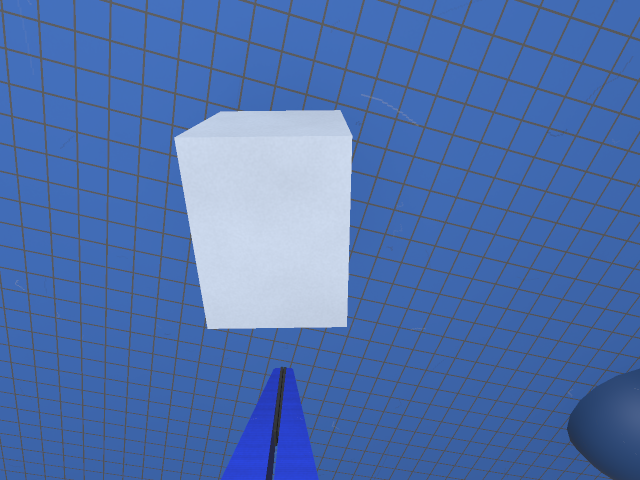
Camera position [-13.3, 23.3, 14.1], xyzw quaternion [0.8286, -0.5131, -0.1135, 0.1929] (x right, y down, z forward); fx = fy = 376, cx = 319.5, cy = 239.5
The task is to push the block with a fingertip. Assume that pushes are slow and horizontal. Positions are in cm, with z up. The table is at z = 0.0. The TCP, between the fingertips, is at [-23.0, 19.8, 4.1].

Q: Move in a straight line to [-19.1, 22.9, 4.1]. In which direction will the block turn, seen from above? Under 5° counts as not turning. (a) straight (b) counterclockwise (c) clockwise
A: c

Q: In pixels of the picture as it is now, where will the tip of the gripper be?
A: [242, 254]

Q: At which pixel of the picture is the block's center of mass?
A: [279, 211]

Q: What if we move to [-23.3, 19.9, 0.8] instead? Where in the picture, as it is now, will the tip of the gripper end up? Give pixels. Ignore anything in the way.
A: [284, 321]

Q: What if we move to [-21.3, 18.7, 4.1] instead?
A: [333, 351]

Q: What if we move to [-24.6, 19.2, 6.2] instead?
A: [276, 464]

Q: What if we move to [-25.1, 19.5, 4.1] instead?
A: [269, 413]

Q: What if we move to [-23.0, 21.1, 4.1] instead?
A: [250, 361]

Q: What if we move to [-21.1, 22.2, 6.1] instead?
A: [226, 356]
